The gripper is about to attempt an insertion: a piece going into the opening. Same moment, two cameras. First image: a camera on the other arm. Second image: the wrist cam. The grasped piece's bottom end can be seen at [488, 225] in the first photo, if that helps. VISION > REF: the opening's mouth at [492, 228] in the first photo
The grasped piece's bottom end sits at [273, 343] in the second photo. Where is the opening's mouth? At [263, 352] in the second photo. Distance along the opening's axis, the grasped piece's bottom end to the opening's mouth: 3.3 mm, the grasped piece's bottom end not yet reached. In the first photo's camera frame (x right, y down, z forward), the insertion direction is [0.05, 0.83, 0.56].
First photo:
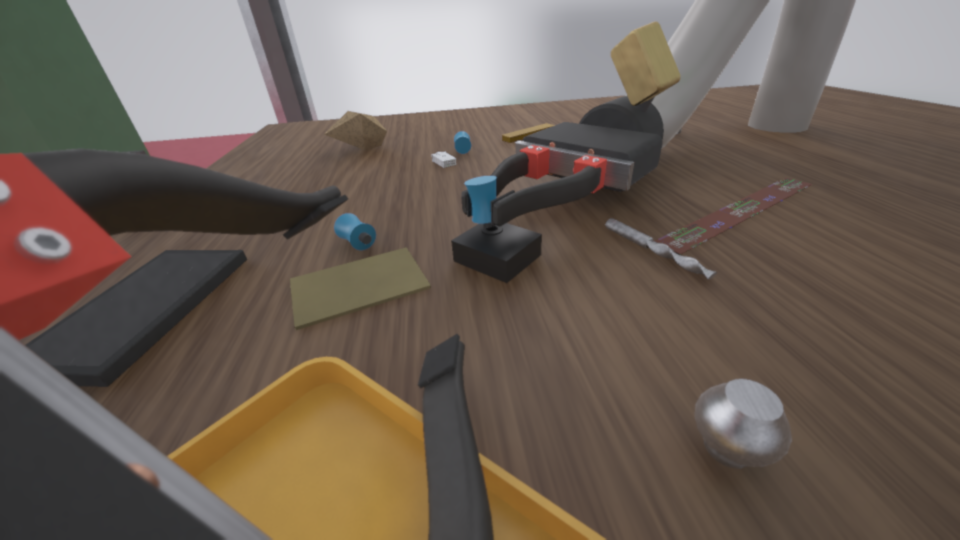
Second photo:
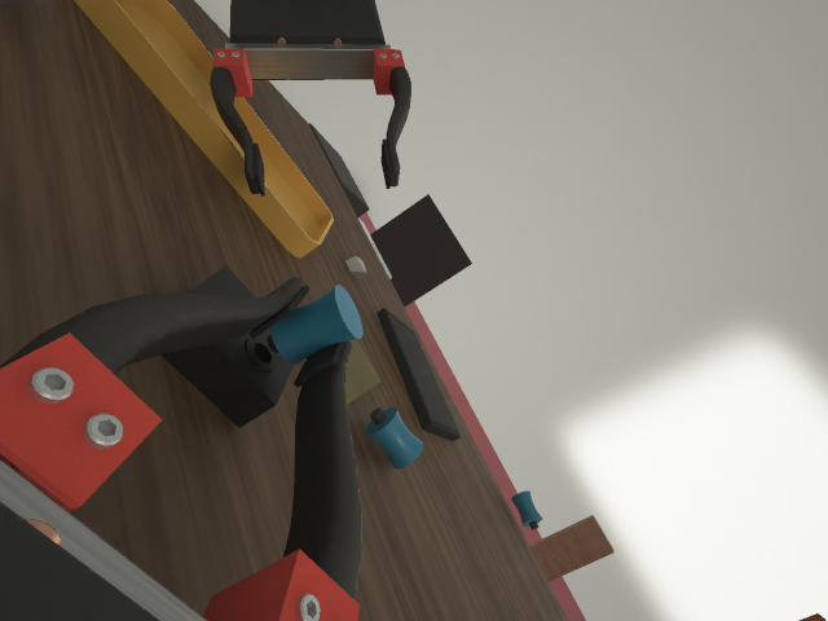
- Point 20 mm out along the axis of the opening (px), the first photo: [490, 199]
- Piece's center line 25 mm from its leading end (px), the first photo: [481, 187]
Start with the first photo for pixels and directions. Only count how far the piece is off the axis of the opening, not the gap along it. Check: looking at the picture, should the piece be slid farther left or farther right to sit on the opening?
Farther right
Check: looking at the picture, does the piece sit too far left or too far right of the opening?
Too far left
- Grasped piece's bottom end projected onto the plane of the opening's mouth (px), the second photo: [265, 348]
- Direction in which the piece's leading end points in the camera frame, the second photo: [-0.91, 0.38, 0.15]
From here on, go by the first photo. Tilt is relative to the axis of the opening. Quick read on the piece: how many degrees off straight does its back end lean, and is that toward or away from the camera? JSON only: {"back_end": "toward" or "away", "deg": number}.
{"back_end": "away", "deg": 7}
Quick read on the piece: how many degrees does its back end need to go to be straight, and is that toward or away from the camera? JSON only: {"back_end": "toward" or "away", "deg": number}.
{"back_end": "toward", "deg": 7}
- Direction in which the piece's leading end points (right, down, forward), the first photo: [0.17, 0.88, 0.44]
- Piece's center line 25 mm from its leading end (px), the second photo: [337, 316]
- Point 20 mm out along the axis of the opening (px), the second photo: [308, 322]
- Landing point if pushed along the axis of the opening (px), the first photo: [489, 230]
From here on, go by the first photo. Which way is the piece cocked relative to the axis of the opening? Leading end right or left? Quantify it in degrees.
Right, 7°
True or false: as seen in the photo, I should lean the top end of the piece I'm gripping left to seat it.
False
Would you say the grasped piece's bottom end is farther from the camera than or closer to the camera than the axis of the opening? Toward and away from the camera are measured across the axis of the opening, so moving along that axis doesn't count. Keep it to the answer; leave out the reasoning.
Closer
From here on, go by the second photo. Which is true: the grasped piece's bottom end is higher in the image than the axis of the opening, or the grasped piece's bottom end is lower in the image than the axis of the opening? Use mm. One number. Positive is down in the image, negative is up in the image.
-1
